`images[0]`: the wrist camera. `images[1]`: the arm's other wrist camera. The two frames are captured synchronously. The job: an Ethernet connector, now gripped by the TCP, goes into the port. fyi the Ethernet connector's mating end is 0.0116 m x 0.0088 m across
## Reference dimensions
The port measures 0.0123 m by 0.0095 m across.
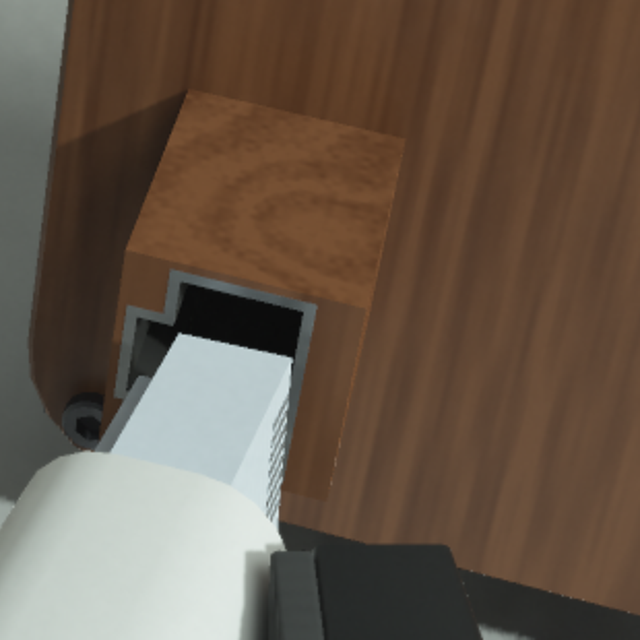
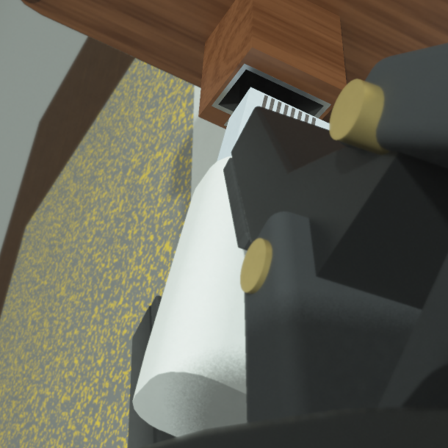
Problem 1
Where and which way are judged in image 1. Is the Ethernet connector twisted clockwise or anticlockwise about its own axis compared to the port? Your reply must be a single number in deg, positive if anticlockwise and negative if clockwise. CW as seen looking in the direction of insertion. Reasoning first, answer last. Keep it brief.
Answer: Across its leading end, its midline runs from (156, 414) to (304, 448)
Matched to the port, that would run from (157, 408) to (303, 455)
So it's rolled about 6° anticlockwise
Answer: 6
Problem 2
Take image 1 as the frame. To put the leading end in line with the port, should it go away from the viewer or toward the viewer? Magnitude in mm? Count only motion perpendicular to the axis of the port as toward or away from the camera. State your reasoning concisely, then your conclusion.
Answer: Image 1: leading end at (229, 431), port at (227, 378)
Image 2: leading end at (278, 120), port at (270, 105)
Let g be the gap along the axis, d the offset away from image 1's camera, and s the offset to the right in image 1
s ≈ 1.0 mm
In image 1 it looks 2.8 mm out along the axis: 0.65 g + 0.76 d = 2.8
In image 2 it looks 1.1 mm across the axis (right is positive): 0.79 d + 0.62 s = 1.1
Solving: g = 3.6 mm, d = 0.6 mm
Answer: Toward, 0.6 mm
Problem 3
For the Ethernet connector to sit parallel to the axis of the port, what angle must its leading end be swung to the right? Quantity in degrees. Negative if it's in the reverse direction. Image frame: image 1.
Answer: -6
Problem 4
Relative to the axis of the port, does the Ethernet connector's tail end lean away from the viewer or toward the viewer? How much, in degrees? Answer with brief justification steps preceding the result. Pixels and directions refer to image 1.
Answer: If it were straight, the Ethernet connector would be seen about 42° from end-on
It's seen about 36° from end-on
Its tail end leans 42 - 36 = 6° toward the viewer, so its leading end points away from the viewer
Answer: Toward, 6 degrees
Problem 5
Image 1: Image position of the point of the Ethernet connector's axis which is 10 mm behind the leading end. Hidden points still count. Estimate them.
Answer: (180, 530)
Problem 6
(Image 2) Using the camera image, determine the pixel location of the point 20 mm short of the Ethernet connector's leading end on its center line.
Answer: (253, 231)
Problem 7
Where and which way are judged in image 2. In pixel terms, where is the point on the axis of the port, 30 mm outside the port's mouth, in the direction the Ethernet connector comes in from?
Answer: (270, 276)
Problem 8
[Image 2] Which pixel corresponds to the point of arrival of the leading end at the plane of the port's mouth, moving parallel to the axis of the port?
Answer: (278, 102)
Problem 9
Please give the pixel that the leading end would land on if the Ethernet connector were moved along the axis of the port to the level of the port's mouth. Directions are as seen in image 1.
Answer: (241, 391)
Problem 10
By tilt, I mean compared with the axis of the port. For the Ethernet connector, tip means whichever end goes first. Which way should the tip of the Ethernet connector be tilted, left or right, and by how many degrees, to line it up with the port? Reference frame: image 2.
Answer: Left, 9 degrees
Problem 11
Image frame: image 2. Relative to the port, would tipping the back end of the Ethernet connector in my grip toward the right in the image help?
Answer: Yes
